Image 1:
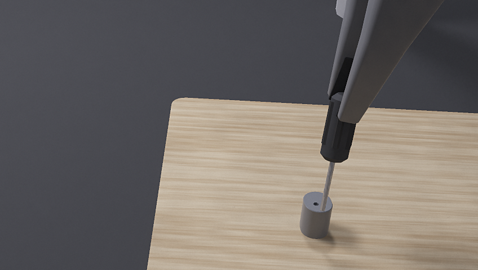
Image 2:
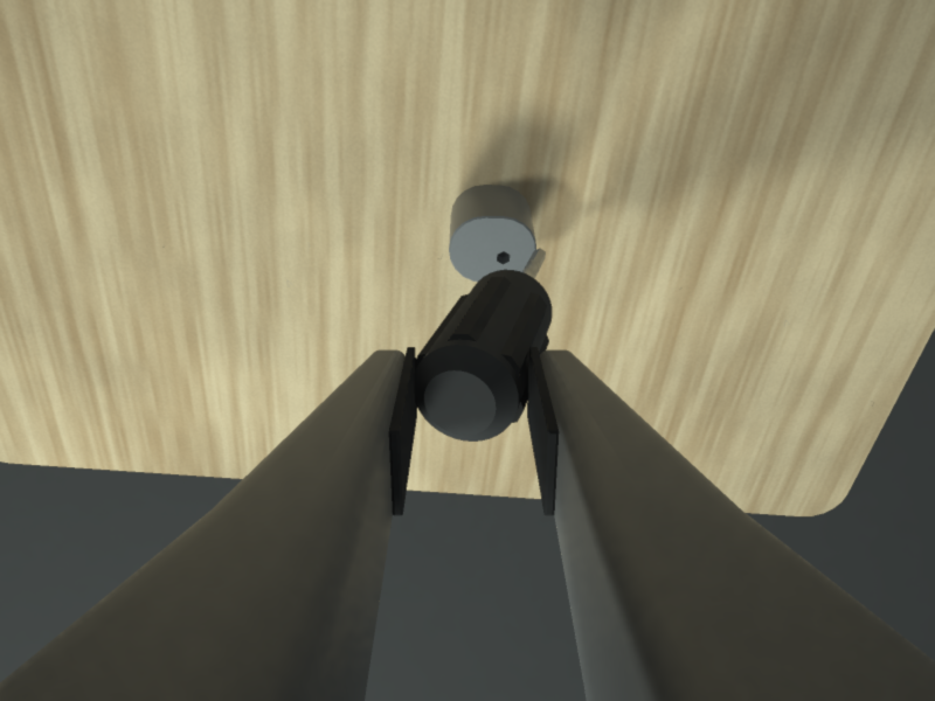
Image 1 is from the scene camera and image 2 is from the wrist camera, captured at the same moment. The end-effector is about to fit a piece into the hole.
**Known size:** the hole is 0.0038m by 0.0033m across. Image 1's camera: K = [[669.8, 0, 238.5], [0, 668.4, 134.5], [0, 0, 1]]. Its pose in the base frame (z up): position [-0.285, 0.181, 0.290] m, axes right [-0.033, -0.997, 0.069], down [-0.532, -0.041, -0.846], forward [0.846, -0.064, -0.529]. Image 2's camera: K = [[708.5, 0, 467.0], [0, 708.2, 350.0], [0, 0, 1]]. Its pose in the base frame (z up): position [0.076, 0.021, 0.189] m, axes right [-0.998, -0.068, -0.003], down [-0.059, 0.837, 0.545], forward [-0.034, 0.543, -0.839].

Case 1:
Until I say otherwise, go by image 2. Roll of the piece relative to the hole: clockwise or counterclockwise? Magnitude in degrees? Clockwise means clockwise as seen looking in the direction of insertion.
Counterclockwise, 1°
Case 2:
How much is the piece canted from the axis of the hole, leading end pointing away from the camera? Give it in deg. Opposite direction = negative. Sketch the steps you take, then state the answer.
Leading end at x=539, y=254
50 mm back along its center line: x=497, y=333
If it were straight, that would be at x=561, y=365
The difference has a component of 34.5 px towards the camera
At about 4.33 px/mm, that's 34.5 / 4.33 = 8.0 mm
Its tail end leans asin(8.0 / 50) = 9° that way, so its leading end points away from the camera
So: 9
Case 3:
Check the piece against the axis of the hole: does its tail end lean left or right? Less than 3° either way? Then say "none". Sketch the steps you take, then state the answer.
Leading end at x=539, y=254
50 mm back along its center line: x=497, y=333
If it were straight, that would be at x=561, y=365
The difference has a component of 58.6 px left
At about 5.2 px/mm, that's 58.6 / 5.2 = 11.3 mm
Its tail end leans asin(11.3 / 50) = 13° that way, so its leading end points right
So: Left
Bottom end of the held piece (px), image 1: x=322, y=210
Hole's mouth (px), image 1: x=316, y=204
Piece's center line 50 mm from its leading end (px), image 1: x=337, y=137
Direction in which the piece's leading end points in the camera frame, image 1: [-0.16, 0.95, 0.28]
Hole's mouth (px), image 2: x=503, y=257
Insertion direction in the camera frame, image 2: [0.00, -0.54, 0.84]
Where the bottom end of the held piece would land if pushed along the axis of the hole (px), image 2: x=539, y=250
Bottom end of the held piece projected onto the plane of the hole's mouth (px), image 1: x=321, y=212
